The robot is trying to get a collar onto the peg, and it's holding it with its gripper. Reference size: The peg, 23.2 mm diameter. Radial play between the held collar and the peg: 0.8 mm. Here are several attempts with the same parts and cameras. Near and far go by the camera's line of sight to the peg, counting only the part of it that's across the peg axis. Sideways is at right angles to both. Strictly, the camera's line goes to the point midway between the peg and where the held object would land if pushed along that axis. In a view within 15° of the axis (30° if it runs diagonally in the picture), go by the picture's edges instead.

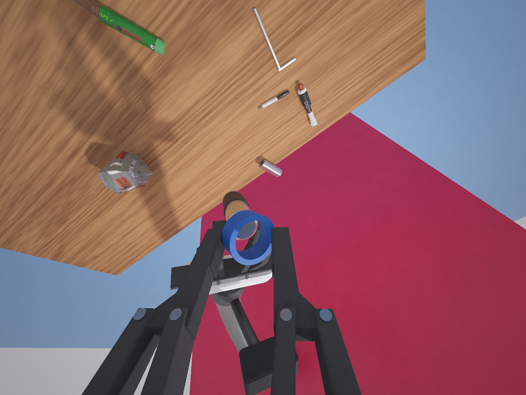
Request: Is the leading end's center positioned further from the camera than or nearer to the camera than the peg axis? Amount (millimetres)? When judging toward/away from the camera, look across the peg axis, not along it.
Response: 0 mm

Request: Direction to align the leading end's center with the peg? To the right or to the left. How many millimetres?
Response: 1 mm right

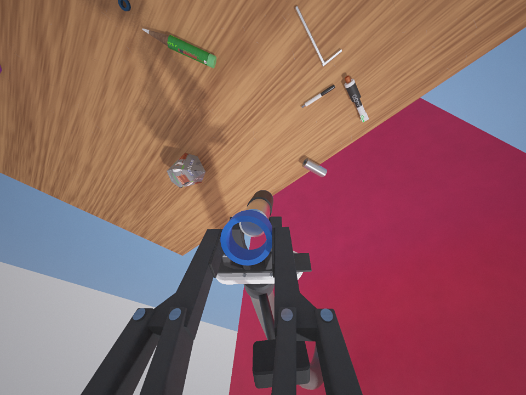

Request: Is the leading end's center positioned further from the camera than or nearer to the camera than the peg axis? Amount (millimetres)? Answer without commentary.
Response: 0 mm

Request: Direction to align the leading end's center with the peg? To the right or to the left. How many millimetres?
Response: 0 mm

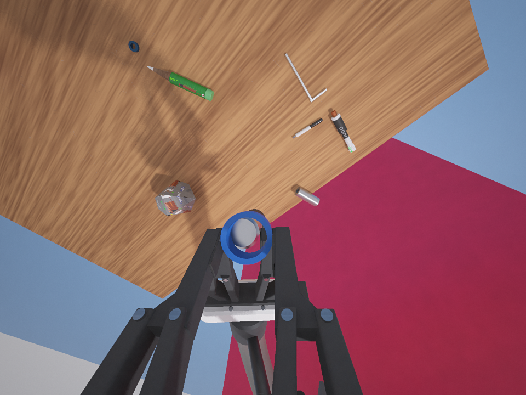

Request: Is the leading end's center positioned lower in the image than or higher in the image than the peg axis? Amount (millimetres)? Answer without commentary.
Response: 1 mm lower

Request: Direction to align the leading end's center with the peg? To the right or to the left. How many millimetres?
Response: 5 mm left

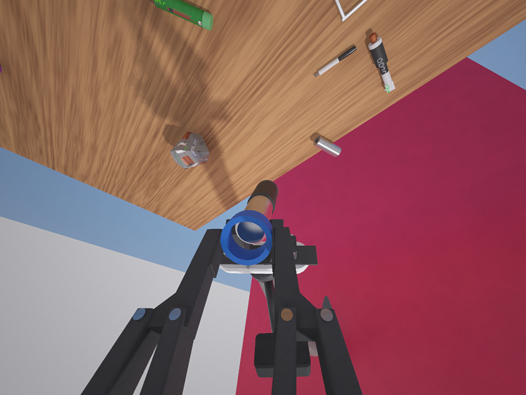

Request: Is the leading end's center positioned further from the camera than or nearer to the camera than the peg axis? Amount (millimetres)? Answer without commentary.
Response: 0 mm

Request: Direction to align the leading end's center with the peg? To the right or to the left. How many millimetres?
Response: 0 mm

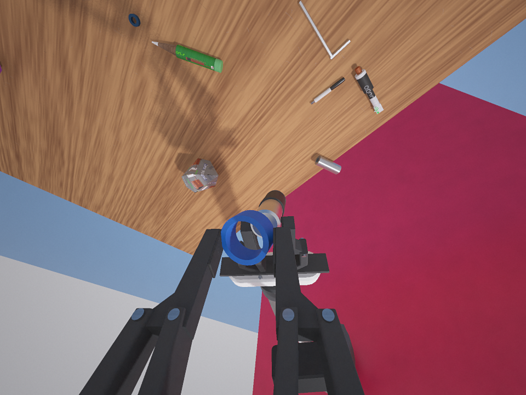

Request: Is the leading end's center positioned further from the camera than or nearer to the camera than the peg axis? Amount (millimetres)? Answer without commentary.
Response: 3 mm further

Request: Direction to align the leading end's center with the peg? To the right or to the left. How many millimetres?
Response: 6 mm right

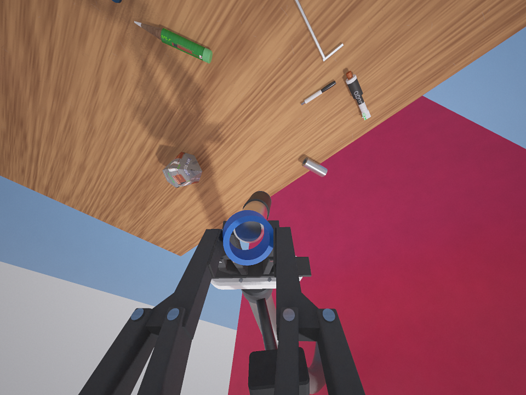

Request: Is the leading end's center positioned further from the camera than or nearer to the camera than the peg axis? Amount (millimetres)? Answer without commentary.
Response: 0 mm

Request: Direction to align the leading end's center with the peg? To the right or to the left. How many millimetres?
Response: 0 mm

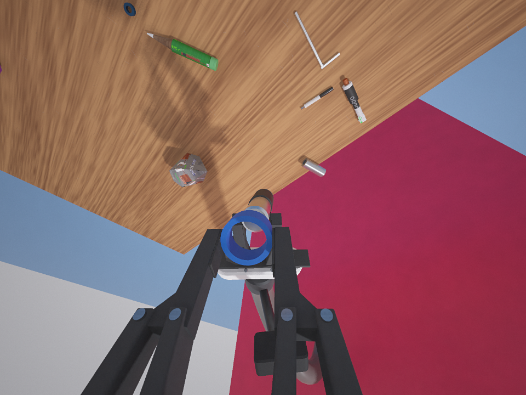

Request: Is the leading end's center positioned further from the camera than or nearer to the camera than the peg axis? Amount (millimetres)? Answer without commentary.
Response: 0 mm

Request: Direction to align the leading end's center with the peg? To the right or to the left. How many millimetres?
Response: 0 mm

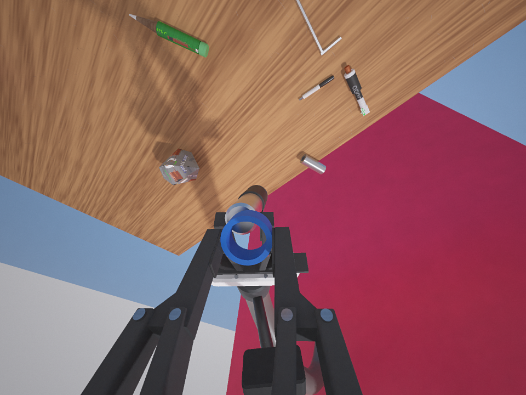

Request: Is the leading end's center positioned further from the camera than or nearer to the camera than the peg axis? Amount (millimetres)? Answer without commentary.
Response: 4 mm further

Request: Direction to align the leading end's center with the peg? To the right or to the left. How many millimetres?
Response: 9 mm left
